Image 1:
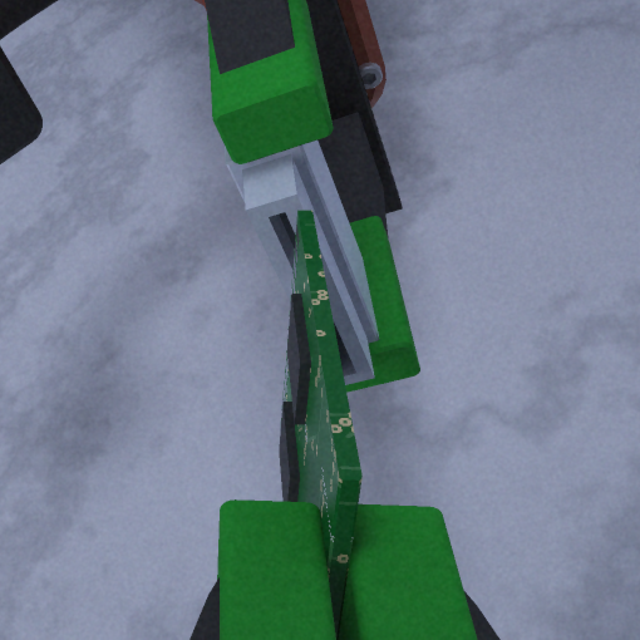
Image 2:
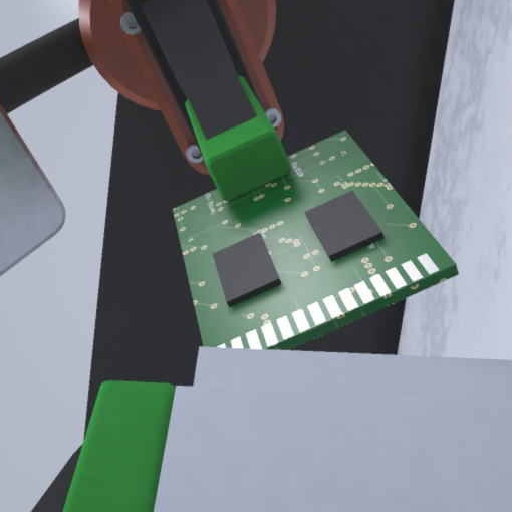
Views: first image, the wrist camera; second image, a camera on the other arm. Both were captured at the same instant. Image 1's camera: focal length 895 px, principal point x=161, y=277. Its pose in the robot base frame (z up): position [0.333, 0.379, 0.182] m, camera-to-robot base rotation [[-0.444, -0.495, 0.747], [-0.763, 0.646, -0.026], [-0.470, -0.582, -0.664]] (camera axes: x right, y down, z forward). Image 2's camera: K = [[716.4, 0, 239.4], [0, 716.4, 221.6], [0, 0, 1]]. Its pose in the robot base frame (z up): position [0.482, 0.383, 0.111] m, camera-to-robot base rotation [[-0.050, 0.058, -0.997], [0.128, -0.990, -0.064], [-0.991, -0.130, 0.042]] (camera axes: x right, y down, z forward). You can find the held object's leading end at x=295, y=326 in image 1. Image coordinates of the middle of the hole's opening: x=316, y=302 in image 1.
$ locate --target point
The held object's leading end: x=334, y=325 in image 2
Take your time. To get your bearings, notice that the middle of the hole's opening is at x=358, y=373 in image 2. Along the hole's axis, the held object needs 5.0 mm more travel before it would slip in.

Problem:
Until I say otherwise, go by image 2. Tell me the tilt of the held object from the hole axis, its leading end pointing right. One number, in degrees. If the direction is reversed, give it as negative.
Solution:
14
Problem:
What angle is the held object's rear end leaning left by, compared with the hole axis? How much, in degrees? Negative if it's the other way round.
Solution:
14
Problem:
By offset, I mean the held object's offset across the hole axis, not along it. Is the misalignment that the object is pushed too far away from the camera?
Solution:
No
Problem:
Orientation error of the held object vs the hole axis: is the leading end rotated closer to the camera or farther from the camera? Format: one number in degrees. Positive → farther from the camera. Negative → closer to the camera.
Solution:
-1
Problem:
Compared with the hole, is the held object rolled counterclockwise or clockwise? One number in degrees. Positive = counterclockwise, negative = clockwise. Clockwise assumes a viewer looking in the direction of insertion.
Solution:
-22
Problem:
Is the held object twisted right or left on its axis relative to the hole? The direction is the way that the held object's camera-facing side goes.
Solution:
Left
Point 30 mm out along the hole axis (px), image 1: x=350, y=527
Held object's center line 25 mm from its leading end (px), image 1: x=313, y=480
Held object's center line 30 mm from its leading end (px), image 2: x=274, y=202
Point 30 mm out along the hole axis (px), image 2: x=340, y=225
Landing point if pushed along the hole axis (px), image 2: x=337, y=356
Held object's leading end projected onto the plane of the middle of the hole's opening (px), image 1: x=291, y=294
